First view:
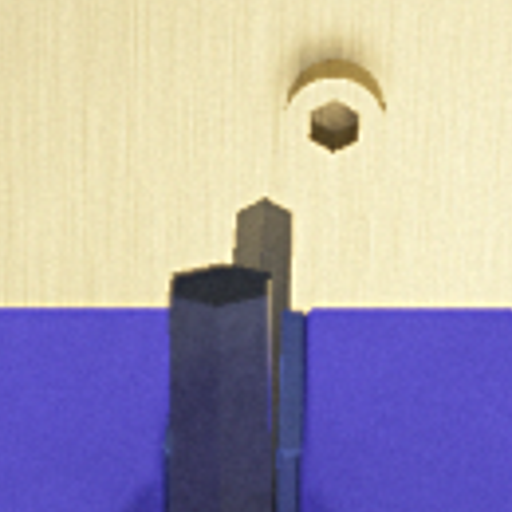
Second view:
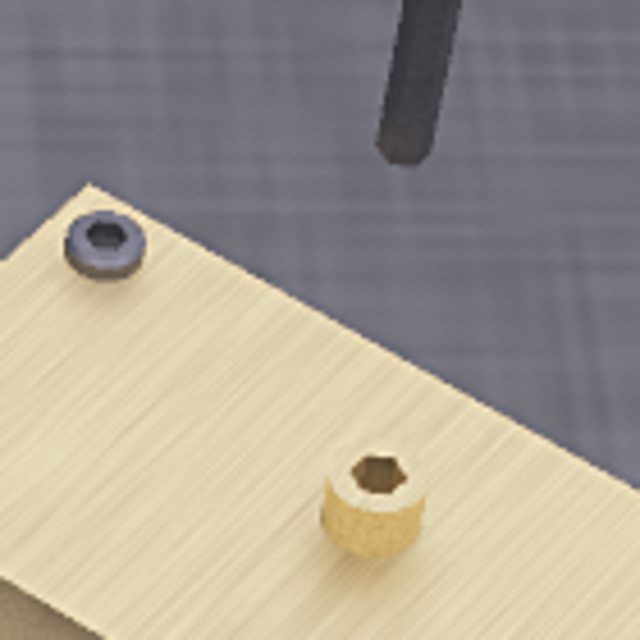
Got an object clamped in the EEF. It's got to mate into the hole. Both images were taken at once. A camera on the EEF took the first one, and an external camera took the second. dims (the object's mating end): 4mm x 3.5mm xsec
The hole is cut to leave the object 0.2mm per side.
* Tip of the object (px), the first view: [265, 225]
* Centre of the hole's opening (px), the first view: [334, 126]
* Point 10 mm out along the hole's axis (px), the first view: [329, 170]
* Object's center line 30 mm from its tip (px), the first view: [250, 443]
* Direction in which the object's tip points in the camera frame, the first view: [0.00, -0.28, 0.96]
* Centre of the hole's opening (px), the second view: [378, 474]
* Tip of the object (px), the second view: [402, 151]
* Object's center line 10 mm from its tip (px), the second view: [423, 47]
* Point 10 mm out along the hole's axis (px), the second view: [393, 380]
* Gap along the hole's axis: 28.6 mm
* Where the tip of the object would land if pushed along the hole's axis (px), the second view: [359, 432]
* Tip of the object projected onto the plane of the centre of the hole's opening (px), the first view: [287, 89]
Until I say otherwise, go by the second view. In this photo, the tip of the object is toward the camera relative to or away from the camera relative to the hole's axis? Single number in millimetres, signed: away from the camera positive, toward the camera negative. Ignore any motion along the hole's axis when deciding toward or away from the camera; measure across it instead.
+4.2
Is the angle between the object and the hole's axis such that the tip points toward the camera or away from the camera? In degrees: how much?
Away, 1°
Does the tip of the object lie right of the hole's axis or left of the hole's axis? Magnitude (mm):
Left, 1.9 mm
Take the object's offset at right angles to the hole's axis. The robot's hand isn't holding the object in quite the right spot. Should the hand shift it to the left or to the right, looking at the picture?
It should shift it to the right.
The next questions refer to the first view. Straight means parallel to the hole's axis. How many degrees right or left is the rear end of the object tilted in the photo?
2° right.
